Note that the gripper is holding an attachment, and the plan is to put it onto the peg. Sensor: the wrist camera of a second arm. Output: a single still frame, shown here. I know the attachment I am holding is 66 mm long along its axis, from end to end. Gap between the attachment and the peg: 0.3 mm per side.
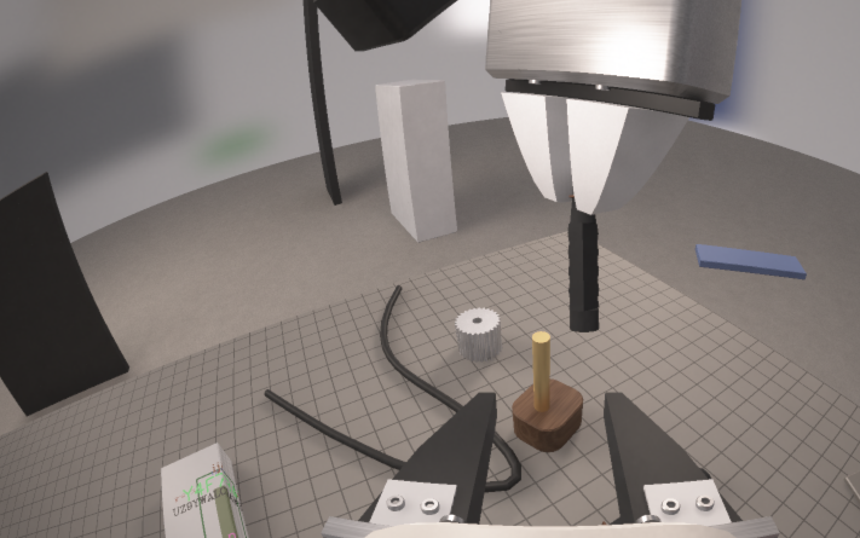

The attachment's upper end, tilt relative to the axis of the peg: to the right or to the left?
left
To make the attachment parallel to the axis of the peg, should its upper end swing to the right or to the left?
right
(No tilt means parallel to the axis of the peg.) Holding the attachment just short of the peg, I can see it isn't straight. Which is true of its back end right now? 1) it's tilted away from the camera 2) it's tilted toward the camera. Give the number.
1
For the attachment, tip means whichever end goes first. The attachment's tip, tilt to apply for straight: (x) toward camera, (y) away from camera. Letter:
y
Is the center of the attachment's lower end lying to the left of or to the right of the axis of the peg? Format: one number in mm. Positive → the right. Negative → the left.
18
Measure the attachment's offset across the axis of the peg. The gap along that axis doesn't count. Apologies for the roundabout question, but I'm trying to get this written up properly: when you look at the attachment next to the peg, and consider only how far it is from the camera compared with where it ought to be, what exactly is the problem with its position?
It's too close to the camera
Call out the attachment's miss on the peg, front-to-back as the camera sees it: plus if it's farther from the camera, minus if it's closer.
-4 mm
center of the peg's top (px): [541, 337]
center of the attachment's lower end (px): [584, 329]
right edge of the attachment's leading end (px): [598, 329]
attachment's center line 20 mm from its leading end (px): [584, 280]
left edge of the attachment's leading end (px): [570, 329]
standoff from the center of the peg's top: 7 mm
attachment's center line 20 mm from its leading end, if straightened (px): [586, 288]
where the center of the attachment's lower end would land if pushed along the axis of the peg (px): [583, 343]
